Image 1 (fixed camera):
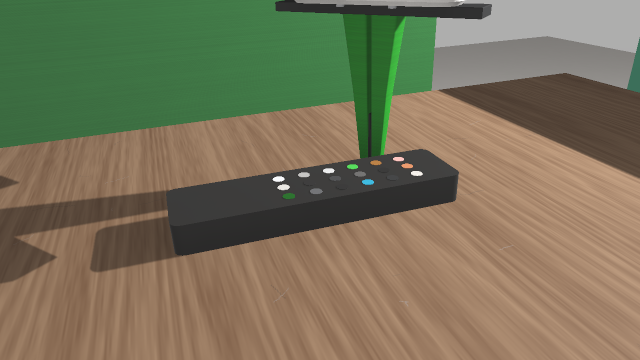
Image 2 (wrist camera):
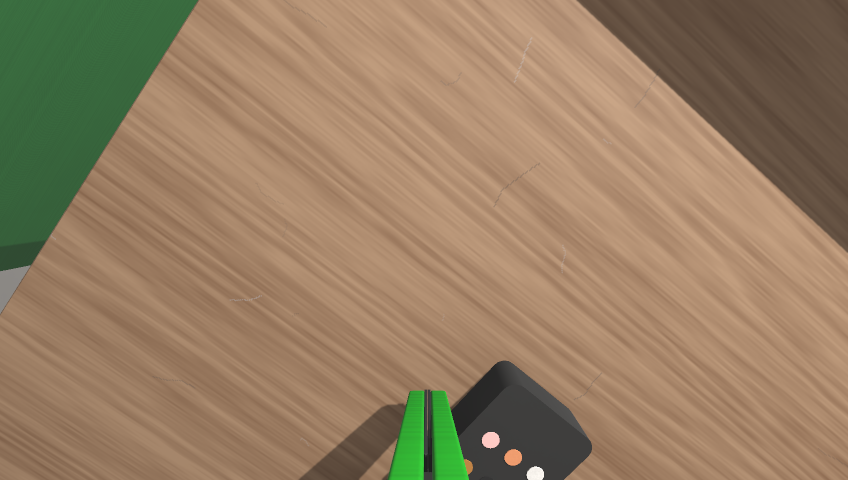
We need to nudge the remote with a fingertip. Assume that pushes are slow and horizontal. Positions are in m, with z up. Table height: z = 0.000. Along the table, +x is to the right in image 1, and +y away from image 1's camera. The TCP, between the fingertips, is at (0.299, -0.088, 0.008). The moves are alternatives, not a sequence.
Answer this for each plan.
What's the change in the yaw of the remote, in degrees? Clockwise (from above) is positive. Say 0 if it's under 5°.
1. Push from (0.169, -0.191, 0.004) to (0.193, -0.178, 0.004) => 0
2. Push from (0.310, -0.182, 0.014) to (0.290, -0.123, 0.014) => -23
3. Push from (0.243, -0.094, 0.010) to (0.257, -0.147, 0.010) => -8
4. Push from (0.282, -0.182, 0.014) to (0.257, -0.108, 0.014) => -35
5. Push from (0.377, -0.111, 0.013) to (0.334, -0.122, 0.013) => 0
